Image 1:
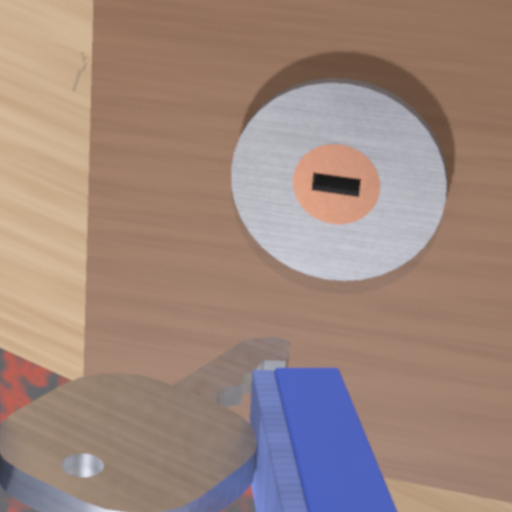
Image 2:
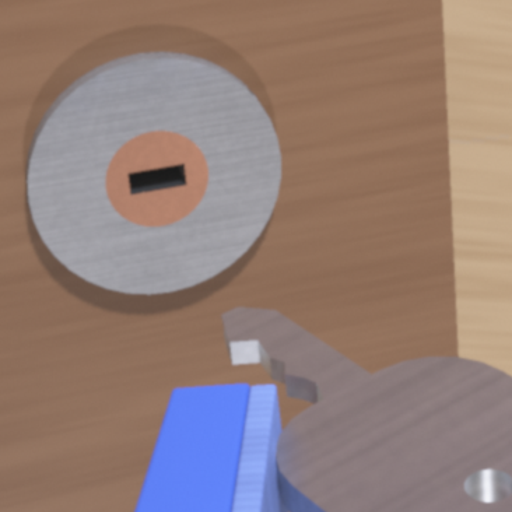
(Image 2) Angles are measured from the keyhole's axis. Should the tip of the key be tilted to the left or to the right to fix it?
The tip should be tilted to the right.

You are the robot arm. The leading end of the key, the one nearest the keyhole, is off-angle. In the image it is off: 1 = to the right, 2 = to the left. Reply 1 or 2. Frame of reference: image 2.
2

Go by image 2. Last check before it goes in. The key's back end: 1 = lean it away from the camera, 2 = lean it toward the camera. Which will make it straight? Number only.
2

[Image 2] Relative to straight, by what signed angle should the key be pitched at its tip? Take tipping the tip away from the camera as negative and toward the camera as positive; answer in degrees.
-9°

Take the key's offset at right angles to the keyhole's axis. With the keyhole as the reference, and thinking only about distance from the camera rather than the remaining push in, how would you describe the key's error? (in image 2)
Closer to the camera than the target

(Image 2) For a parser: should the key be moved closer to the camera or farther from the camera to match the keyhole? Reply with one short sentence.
It should be moved farther from the camera.
